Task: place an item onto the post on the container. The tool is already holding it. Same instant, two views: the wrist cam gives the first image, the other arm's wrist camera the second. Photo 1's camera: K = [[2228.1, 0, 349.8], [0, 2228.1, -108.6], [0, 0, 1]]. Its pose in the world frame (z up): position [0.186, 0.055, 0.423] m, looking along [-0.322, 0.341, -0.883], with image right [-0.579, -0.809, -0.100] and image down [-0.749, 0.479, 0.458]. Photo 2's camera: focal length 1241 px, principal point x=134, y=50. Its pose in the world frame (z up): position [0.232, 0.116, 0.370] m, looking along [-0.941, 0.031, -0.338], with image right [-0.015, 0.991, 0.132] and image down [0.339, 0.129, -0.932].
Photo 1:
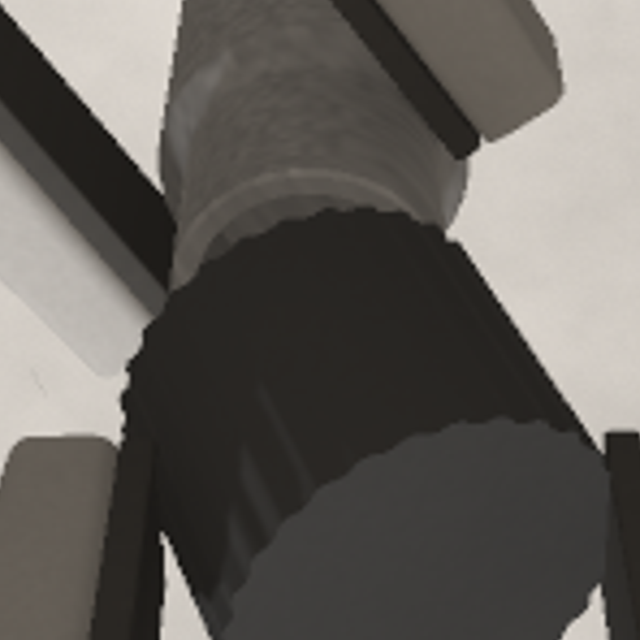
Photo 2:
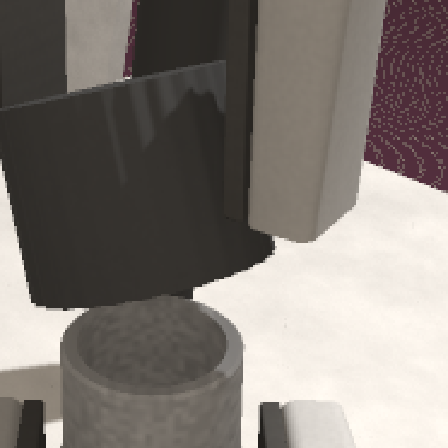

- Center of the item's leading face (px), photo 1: x=306, y=363
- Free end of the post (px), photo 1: x=309, y=293
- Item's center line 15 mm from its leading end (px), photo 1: x=391, y=519
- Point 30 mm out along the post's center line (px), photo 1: x=300, y=569
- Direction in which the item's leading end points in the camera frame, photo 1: [-0.38, -0.49, 0.79]
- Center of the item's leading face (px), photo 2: x=153, y=273
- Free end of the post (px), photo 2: x=152, y=341
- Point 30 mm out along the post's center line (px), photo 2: x=153, y=89
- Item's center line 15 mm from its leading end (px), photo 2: x=123, y=137
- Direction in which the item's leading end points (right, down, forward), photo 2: [0.21, 0.98, 0.00]
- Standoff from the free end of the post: 8.5 mm
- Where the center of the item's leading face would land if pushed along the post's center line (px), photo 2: x=153, y=341
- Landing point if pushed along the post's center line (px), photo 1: x=308, y=295
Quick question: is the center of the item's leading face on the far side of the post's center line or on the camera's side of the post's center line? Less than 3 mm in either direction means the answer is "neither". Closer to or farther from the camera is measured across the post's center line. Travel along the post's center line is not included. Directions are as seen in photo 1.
neither
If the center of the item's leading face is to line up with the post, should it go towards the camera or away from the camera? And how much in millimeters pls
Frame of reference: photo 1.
0.1 mm towards
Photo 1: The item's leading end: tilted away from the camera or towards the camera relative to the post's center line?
Towards
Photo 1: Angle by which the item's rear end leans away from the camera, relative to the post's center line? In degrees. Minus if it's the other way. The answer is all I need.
+9
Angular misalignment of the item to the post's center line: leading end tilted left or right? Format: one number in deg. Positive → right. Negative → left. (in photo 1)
-22
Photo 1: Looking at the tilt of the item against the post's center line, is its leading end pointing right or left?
Left
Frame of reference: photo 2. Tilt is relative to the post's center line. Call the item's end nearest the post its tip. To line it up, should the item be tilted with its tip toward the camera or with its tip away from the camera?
Tilt it 21° with its tip away from the camera.
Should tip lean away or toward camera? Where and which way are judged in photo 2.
away
